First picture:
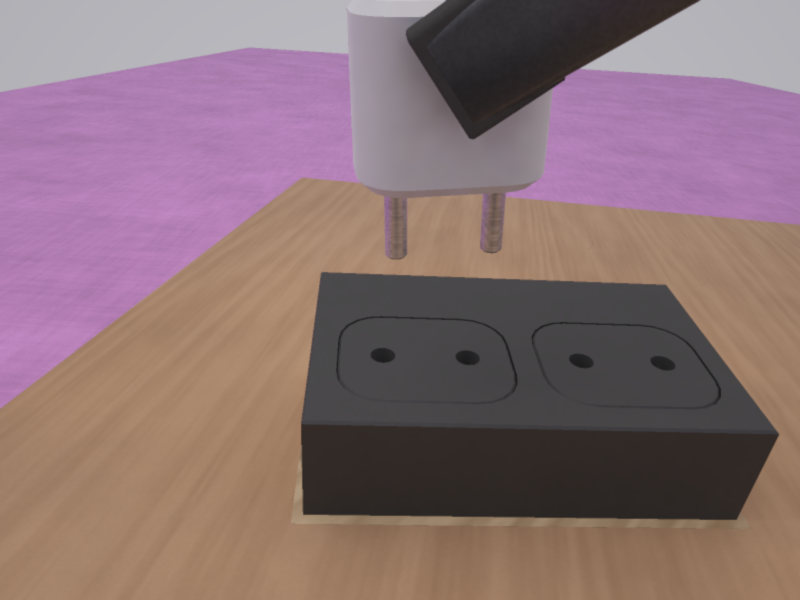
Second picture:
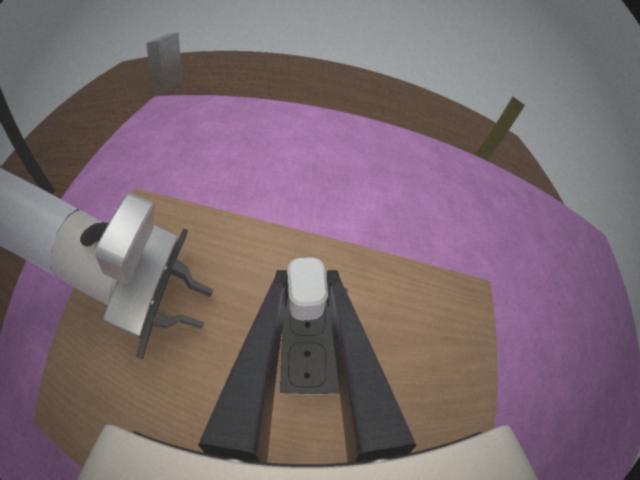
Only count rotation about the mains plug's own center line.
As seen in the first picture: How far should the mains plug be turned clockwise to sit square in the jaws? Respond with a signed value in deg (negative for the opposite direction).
+5

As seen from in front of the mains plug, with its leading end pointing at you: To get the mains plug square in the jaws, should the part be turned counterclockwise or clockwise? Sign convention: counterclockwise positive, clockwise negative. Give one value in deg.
+5

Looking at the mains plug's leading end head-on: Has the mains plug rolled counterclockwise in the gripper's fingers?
no

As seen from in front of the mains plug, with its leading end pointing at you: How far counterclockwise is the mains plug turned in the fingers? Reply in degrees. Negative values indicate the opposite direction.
-5
